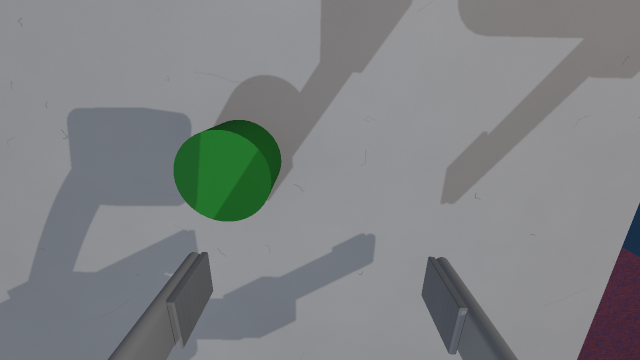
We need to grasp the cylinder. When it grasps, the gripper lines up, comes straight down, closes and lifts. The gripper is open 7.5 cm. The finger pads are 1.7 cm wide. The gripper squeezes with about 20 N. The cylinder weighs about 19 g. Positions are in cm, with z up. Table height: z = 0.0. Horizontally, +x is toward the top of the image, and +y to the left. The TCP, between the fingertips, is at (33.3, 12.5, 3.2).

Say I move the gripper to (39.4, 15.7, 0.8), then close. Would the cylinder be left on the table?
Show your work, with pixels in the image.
Open fingertips: (125, 88) and (332, 93)
Their height above the table: 0.8 cm
Way in: clear.
Between the pads: nothing. They close 0.3 cm to the side of it.
Answer: Yes

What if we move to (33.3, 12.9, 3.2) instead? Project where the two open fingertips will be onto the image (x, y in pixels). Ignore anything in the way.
(201, 271) and (414, 275)

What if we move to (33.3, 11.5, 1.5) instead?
(251, 244) and (434, 248)

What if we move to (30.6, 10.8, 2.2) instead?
(270, 309) and (448, 312)

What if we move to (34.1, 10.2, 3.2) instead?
(277, 253) and (496, 257)
